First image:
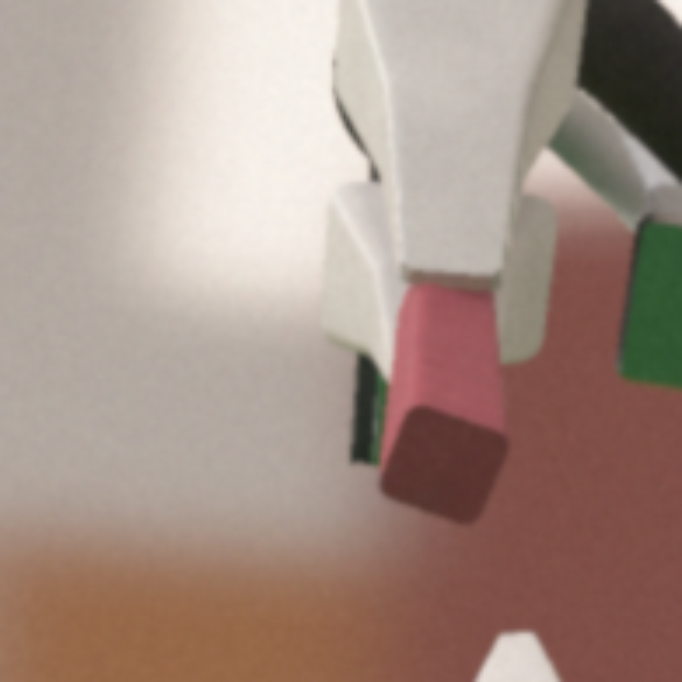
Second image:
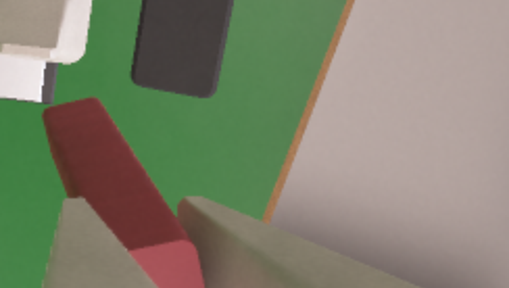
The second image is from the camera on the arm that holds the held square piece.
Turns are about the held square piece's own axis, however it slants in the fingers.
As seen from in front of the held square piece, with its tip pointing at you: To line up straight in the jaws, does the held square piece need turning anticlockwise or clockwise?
anticlockwise

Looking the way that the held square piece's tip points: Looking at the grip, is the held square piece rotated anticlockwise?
yes

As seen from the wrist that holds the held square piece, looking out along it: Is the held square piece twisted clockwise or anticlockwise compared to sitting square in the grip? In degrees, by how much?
anticlockwise, 16°

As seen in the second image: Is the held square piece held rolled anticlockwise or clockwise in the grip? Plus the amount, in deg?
anticlockwise, 16°
